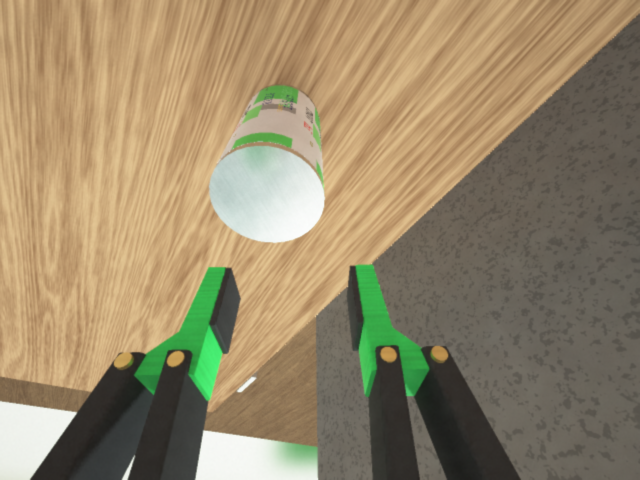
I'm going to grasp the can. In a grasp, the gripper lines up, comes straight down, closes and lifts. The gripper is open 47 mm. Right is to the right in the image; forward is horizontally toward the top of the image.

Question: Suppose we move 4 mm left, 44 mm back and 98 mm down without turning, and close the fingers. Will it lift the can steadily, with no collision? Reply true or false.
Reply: false

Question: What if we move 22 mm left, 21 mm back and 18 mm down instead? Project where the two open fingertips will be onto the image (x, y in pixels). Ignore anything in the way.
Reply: (209, 284) and (300, 282)

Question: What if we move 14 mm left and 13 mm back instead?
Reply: (212, 303) and (315, 301)

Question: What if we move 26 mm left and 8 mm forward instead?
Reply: (168, 271) and (285, 270)

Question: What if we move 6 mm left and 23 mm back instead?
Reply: (233, 315) and (332, 313)
